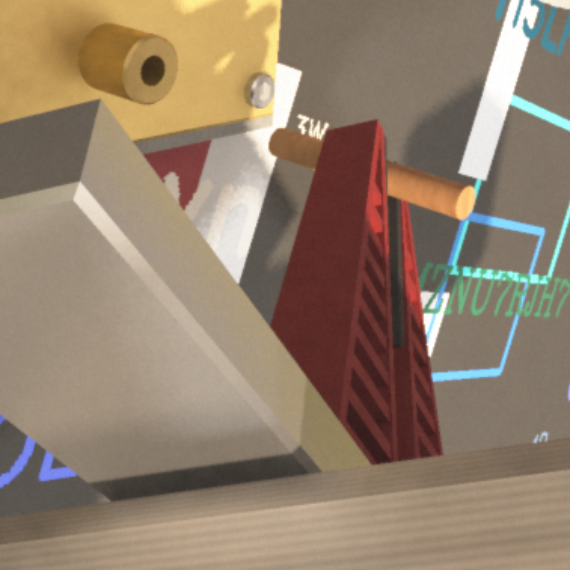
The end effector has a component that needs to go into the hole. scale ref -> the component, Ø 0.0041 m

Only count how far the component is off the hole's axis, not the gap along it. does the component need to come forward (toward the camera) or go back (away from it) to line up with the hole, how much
forward, 9.3 mm
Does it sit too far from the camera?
Yes.
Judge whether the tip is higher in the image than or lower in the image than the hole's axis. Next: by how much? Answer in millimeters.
lower, 4.1 mm
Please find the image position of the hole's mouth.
x=153, y=70
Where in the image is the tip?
x=278, y=141
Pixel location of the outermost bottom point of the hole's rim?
x=148, y=85
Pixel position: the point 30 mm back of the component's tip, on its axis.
x=465, y=203
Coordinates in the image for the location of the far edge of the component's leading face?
x=288, y=144
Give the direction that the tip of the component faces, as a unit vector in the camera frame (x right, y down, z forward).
[-0.79, -0.25, 0.56]
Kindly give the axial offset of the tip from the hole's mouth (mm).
17.5 mm
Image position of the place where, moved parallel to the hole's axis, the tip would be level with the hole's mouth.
x=190, y=113
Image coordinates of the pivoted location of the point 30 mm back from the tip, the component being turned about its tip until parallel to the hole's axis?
x=465, y=203
